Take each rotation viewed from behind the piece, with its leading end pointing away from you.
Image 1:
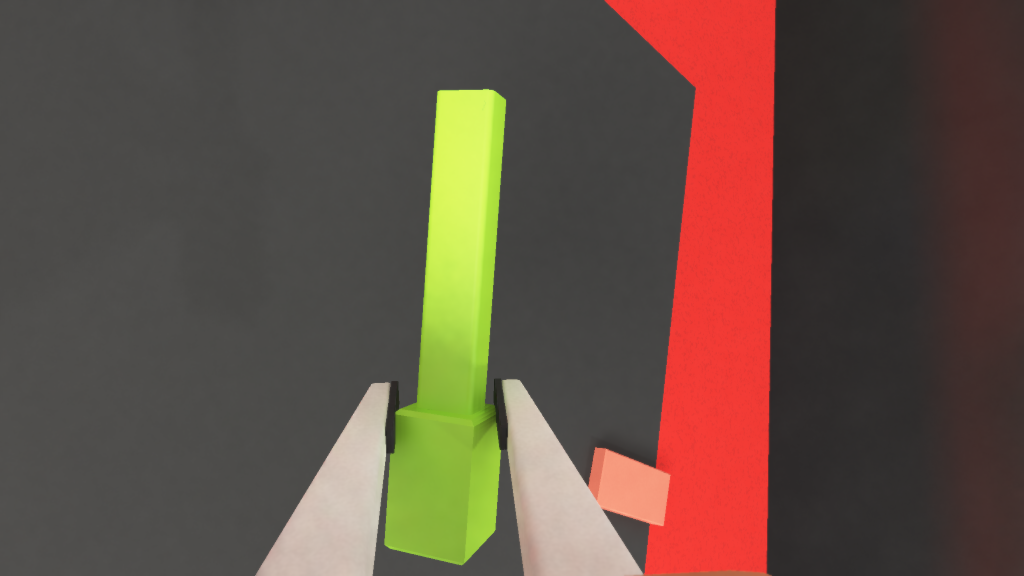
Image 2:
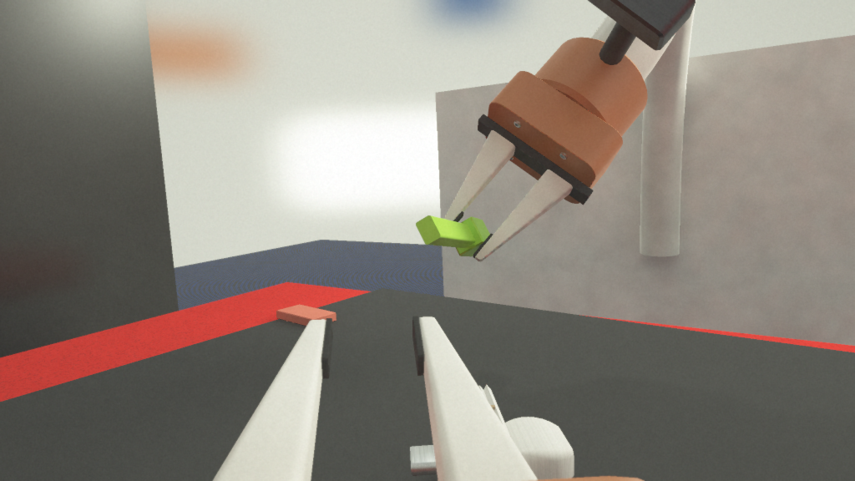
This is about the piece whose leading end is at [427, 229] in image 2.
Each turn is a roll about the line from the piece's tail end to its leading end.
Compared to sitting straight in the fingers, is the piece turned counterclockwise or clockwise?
counterclockwise
